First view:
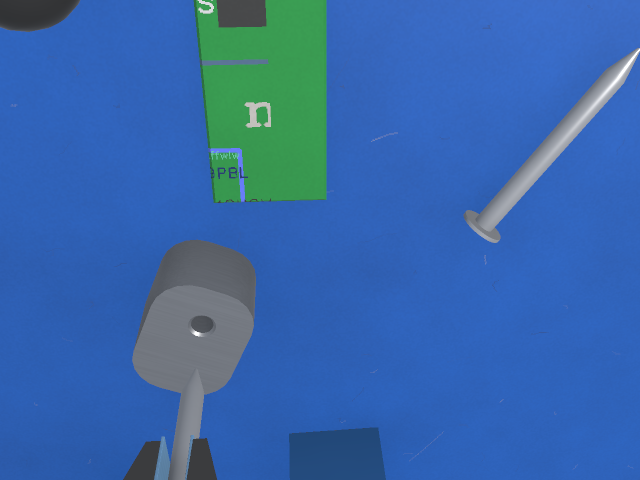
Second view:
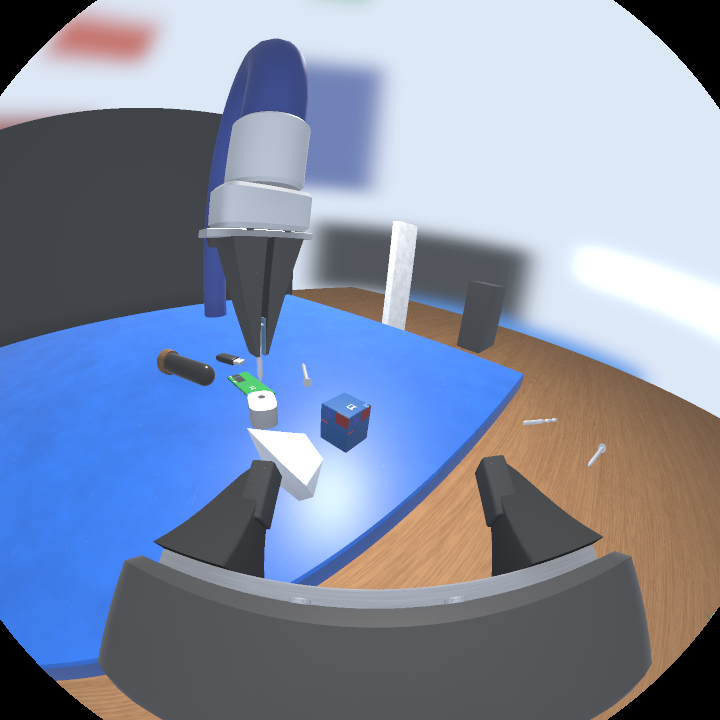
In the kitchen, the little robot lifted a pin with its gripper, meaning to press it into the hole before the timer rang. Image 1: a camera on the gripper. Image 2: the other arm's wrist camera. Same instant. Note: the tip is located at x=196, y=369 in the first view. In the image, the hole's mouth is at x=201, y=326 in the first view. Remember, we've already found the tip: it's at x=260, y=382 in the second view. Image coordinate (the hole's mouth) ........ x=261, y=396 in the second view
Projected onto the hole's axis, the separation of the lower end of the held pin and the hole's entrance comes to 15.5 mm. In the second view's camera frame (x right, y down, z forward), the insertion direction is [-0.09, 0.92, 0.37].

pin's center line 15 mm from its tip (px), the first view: x=189, y=418
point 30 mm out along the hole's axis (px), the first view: x=189, y=416
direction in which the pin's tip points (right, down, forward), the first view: [-0.05, -0.55, 0.84]
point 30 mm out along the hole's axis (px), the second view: x=259, y=367
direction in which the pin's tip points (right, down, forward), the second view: [-0.09, 0.92, 0.37]
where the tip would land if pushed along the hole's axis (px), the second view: x=261, y=396
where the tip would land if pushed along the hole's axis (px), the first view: x=202, y=326
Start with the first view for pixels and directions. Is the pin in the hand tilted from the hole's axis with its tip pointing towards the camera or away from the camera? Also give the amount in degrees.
0°
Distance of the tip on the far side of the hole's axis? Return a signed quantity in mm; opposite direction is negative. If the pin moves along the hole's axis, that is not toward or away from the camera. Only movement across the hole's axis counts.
+0.2
